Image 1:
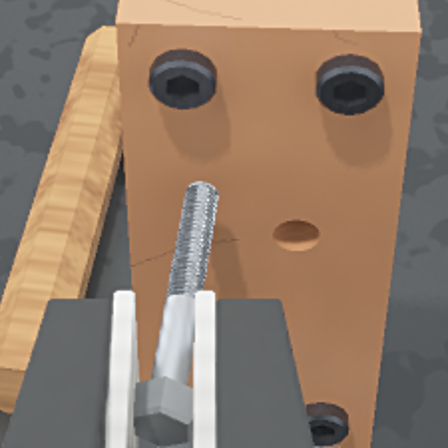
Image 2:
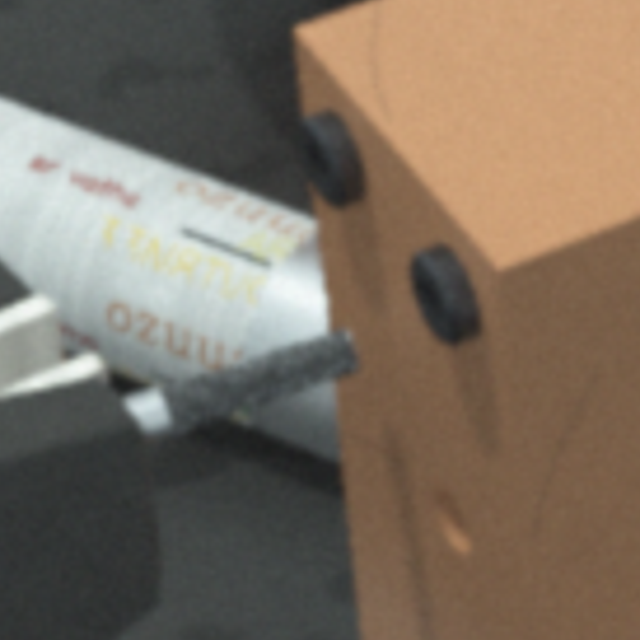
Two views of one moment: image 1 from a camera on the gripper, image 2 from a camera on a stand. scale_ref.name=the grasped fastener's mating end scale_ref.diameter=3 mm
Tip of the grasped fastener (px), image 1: (202, 192)
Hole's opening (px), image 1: (296, 235)
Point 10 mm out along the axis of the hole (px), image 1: (297, 330)
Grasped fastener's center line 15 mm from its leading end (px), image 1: (176, 340)
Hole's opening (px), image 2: (451, 519)
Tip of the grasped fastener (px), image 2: (351, 350)
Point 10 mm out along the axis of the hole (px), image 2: (298, 582)
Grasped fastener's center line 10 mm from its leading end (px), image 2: (191, 402)
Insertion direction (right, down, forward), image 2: [0.86, -0.35, 0.36]
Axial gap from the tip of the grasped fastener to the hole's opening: 1.6 mm
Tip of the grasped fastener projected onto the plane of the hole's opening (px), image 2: (374, 340)
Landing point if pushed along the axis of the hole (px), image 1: (203, 178)
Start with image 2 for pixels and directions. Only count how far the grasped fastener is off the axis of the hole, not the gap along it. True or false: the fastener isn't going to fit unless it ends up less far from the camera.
True
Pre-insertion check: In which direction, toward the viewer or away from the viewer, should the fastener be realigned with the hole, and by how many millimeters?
Toward the viewer, 0.9 mm
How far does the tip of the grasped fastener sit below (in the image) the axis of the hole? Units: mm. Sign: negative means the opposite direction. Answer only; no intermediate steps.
-11.4
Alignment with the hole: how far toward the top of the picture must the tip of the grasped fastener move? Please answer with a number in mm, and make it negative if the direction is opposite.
-11.4
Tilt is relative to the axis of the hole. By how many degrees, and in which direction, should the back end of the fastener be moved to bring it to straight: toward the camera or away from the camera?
4°, toward the camera
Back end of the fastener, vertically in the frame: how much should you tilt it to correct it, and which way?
3°, down
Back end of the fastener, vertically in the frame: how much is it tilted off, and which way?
3°, up
